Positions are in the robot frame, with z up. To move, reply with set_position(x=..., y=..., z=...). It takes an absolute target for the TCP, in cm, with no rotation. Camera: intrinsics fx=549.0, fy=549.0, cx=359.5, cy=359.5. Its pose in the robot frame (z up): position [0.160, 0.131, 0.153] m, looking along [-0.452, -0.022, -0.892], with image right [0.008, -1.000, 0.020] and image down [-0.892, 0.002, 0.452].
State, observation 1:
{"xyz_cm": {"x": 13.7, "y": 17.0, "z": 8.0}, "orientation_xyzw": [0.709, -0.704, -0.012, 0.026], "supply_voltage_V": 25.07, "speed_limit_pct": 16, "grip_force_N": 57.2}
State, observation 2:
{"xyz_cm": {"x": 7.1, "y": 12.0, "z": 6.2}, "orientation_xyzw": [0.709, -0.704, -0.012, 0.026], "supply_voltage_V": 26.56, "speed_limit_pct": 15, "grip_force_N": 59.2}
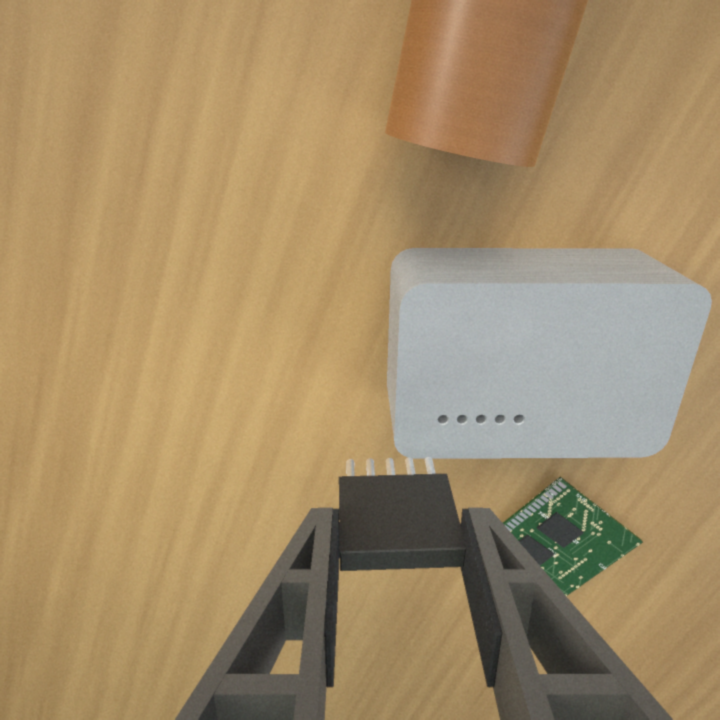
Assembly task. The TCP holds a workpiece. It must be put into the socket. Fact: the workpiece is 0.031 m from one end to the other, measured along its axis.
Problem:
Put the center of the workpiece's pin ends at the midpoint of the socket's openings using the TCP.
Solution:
set_position(x=7.9, y=9.5, z=5.5)
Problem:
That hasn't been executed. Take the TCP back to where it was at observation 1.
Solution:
set_position(x=13.7, y=17.0, z=8.0)
